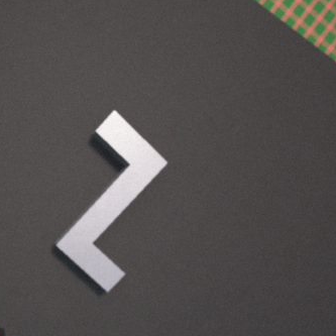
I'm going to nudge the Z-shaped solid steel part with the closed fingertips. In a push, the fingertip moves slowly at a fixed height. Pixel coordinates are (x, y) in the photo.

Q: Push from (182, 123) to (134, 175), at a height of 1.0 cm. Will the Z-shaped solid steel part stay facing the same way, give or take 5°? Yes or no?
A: Yes
